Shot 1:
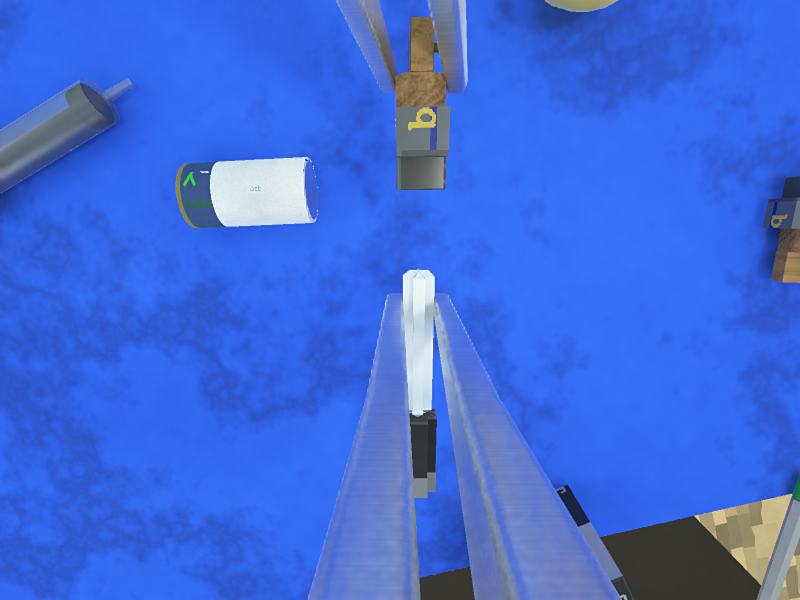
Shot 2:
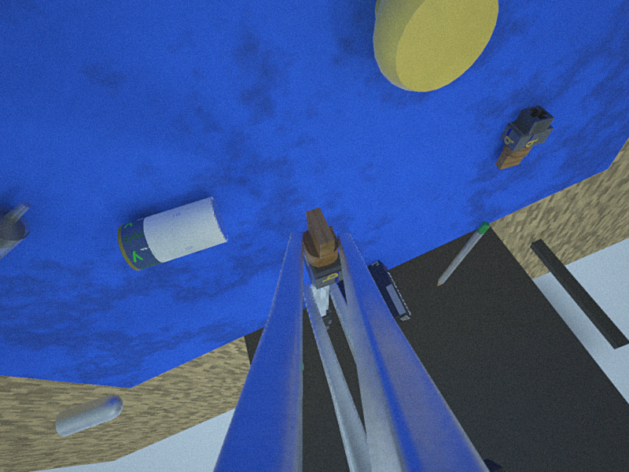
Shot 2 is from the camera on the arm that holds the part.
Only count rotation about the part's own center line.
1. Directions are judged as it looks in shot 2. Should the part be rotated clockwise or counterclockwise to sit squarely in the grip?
Clockwise
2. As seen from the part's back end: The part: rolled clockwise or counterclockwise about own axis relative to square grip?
Counterclockwise
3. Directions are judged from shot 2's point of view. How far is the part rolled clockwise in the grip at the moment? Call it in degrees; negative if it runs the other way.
-20.5
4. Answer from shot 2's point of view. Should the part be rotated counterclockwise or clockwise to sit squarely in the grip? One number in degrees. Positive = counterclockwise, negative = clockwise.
-20.5
